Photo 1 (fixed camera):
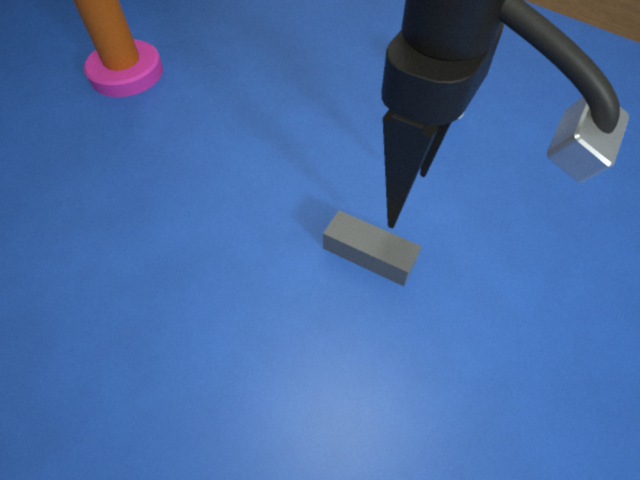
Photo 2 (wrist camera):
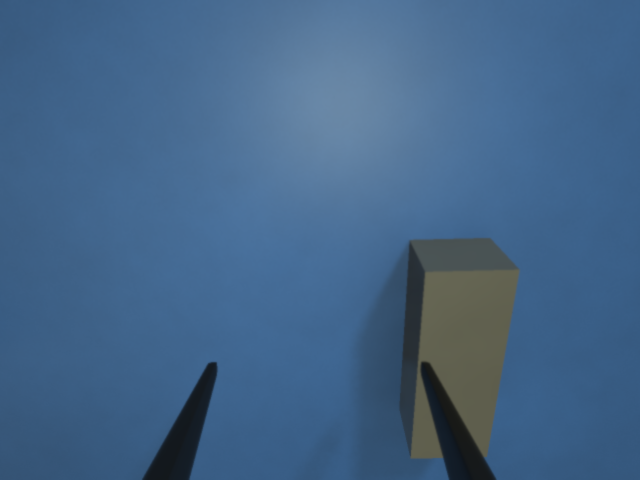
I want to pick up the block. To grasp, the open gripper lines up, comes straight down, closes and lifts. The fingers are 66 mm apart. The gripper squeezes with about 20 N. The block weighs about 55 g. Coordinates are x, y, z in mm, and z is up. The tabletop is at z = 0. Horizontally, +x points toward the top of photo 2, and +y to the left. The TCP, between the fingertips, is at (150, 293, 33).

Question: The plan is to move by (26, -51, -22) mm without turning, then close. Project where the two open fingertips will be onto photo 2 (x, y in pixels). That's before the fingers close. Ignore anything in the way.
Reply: (371, 263) and (560, 262)

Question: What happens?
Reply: It's held firmly, and lifts cleanly.
